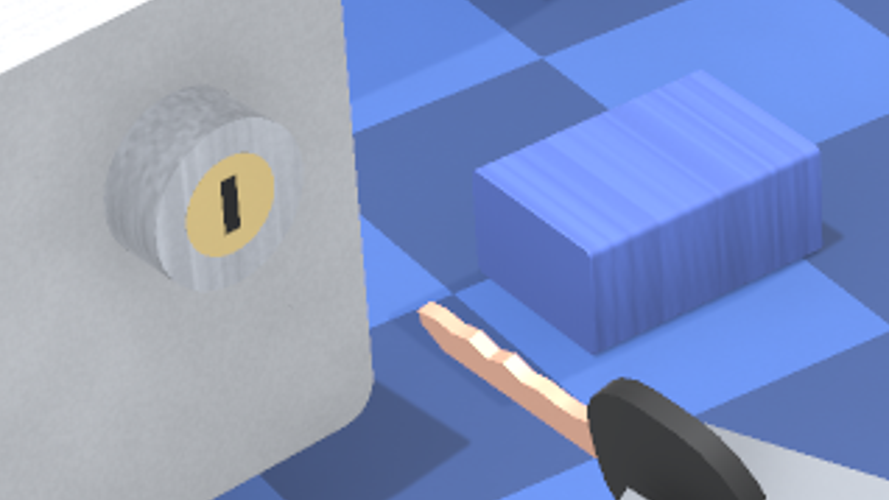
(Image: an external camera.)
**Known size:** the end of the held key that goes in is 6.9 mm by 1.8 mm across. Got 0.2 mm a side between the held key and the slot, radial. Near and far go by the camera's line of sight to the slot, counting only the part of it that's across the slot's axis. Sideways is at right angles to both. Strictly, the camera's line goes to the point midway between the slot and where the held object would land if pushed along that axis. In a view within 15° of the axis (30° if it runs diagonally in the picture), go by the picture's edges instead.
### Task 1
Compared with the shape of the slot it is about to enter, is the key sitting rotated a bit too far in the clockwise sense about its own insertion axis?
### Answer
No

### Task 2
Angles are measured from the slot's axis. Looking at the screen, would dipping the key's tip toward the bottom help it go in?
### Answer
Yes

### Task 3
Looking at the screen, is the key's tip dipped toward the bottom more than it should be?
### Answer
No

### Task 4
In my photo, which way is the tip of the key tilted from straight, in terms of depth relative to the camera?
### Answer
Toward the camera

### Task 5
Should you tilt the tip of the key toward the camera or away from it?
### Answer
away

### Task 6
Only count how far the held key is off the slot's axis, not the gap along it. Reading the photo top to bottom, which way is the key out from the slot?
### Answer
Toward the top

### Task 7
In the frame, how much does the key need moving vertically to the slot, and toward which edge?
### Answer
1 mm, toward the bottom edge
